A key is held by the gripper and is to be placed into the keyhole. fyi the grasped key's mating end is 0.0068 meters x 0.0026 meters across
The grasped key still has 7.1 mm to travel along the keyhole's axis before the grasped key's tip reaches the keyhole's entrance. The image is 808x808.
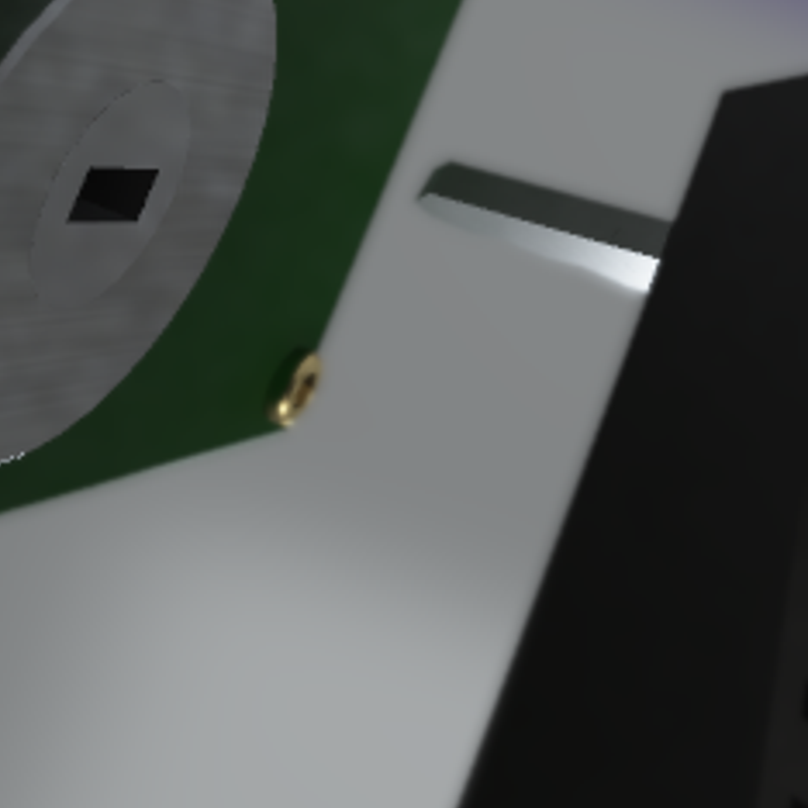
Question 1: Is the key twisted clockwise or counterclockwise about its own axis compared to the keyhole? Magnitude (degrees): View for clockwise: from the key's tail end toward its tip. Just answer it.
23 deg clockwise

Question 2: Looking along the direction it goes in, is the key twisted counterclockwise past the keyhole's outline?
No.

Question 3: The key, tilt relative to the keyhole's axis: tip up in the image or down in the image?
Down

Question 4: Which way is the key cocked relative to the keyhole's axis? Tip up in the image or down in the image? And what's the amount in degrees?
4 deg down

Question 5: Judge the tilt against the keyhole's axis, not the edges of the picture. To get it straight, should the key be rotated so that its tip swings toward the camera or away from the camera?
Toward the camera

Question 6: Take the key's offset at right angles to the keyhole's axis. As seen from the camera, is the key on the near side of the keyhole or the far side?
far

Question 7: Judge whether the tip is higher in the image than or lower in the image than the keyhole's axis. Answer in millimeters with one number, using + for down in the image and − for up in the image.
-7.1

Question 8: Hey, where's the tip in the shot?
[430, 192]

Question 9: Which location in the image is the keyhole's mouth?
[113, 194]

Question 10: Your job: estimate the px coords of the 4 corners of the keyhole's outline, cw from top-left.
[89, 166], [159, 169], [136, 221], [64, 222]

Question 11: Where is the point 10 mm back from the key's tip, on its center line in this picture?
[546, 225]

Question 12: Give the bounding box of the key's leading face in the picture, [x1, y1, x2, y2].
[413, 168, 448, 216]

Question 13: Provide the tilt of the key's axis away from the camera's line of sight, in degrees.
50

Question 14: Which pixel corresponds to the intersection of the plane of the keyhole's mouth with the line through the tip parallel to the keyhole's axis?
[336, 154]

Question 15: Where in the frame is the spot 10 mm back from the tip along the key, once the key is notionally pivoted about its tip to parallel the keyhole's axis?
[565, 246]
